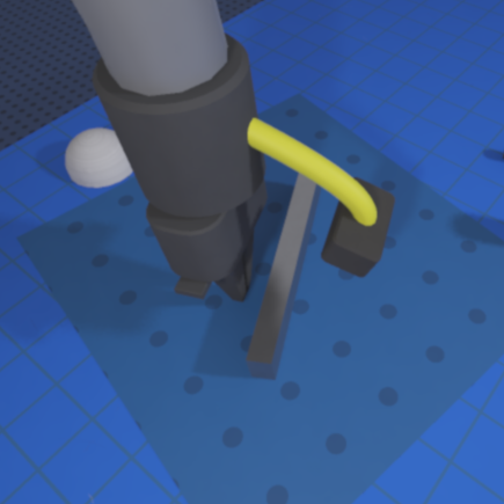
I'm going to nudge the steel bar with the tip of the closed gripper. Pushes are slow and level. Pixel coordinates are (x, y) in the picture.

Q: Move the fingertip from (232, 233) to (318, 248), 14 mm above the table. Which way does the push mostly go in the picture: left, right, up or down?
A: right

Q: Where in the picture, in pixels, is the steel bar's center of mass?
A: (289, 261)

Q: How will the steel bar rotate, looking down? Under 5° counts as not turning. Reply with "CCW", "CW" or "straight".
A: CW
